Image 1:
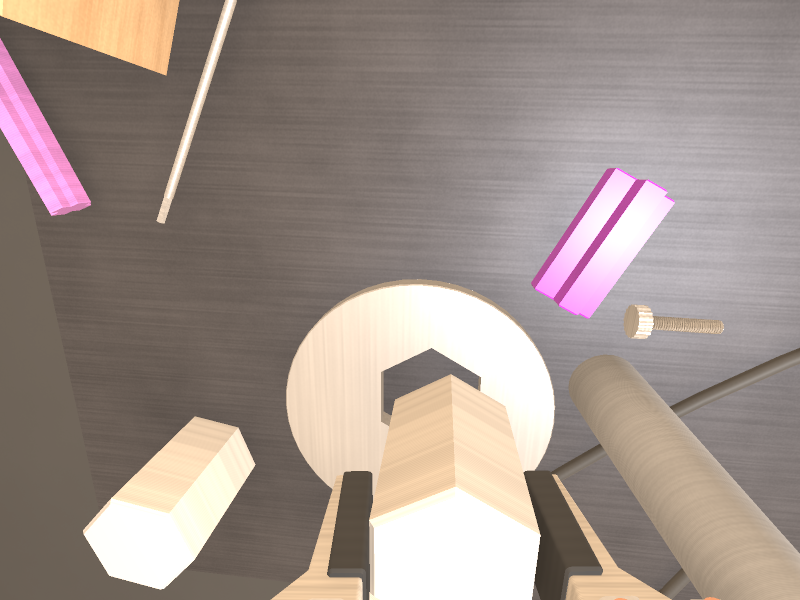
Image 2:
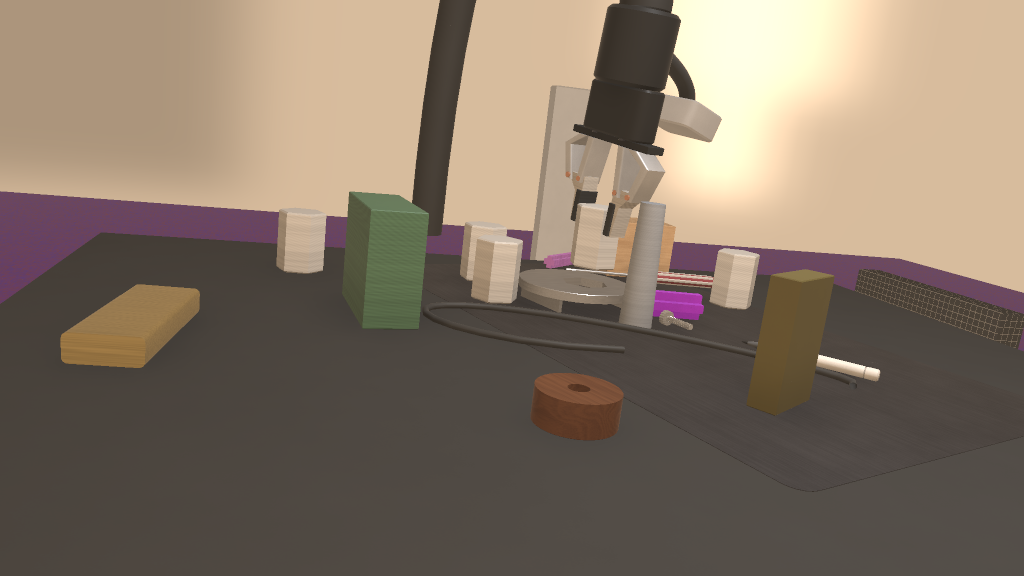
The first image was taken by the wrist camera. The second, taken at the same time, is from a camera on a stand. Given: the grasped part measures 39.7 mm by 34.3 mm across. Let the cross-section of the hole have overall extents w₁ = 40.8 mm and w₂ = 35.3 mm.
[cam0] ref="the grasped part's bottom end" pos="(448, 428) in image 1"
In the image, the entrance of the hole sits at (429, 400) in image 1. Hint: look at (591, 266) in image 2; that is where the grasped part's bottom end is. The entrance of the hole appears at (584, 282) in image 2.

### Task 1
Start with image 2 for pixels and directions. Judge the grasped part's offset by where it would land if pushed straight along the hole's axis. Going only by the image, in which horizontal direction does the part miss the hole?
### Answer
Rightward
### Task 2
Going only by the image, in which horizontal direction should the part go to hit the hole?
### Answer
Leftward
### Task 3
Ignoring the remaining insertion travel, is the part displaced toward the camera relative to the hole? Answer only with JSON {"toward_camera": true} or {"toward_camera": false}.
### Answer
{"toward_camera": true}
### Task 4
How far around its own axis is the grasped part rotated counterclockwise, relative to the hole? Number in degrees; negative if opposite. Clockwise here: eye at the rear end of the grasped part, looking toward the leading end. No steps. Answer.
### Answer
0.1
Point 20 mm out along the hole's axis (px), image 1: (427, 433)
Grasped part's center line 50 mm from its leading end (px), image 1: (450, 566)
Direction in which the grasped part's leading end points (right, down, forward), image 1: [0.10, -0.28, 0.95]
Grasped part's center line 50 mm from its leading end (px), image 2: (599, 207)
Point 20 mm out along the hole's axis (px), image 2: (587, 259)
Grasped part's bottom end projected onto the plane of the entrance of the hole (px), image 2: (589, 284)
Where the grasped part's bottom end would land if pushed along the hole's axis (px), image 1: (447, 402)
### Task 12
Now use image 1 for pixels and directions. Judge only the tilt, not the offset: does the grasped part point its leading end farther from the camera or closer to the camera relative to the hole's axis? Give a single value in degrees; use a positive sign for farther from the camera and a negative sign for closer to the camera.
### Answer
0.3
